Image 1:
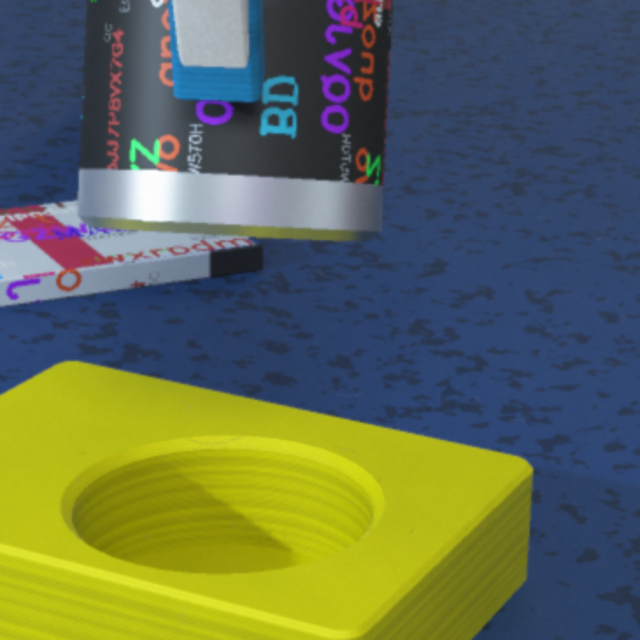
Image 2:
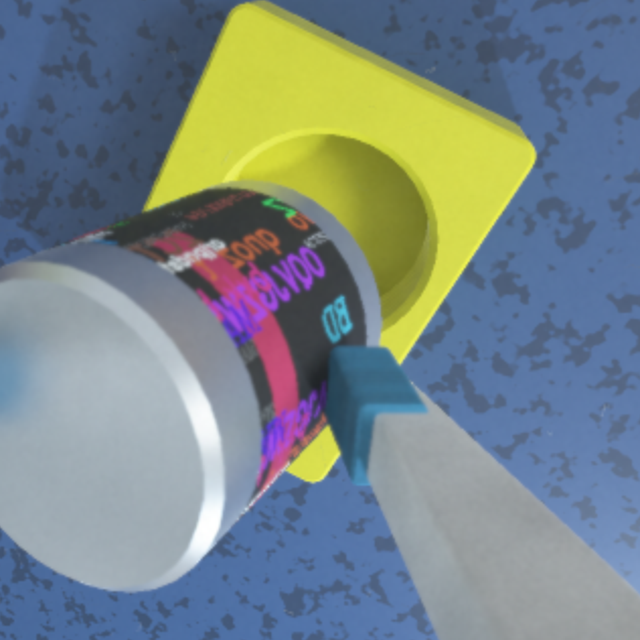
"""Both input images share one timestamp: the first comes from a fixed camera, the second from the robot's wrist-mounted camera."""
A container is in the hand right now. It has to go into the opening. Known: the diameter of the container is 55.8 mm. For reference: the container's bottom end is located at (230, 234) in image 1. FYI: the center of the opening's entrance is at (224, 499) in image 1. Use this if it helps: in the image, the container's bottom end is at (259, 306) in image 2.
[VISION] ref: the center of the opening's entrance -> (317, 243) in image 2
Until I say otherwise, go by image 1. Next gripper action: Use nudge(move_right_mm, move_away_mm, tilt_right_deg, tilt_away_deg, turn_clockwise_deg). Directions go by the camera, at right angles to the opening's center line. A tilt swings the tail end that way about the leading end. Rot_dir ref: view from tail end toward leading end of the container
nudge(-1.0, -7.9, -3, -17, 0)

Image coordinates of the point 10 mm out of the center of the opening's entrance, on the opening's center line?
(224, 451)

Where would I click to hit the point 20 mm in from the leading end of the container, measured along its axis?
(235, 125)

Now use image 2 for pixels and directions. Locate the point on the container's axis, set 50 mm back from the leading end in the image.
(129, 393)

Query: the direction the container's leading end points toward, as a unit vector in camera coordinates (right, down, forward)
[0.55, -0.33, 0.77]

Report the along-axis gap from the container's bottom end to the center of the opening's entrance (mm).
50 mm

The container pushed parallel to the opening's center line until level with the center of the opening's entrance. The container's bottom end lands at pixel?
(287, 240)

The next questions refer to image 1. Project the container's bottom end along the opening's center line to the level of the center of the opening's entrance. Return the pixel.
(229, 482)
